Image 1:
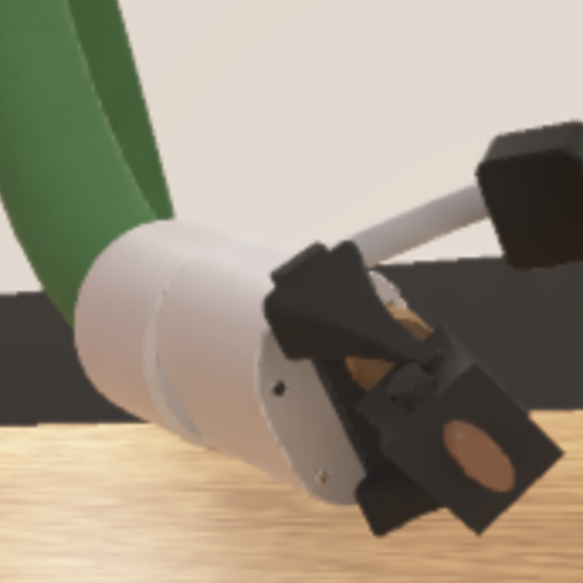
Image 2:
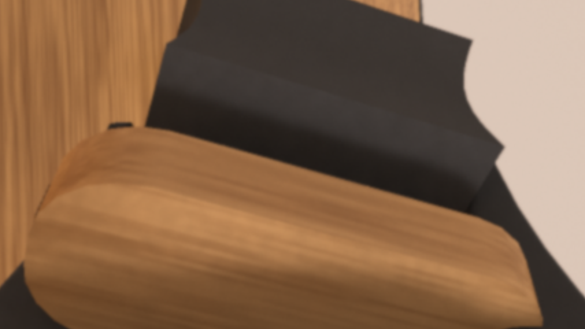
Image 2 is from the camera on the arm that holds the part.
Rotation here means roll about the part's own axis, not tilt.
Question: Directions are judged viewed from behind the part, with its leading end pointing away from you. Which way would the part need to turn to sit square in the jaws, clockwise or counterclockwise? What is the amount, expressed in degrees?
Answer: 20° counterclockwise
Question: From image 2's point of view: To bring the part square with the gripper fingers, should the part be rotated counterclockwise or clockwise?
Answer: counterclockwise
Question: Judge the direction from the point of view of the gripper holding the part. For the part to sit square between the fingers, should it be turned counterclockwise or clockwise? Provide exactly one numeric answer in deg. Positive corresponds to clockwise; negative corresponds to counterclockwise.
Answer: -20
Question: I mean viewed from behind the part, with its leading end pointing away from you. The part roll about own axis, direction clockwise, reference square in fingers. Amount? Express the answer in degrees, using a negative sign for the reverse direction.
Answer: 20
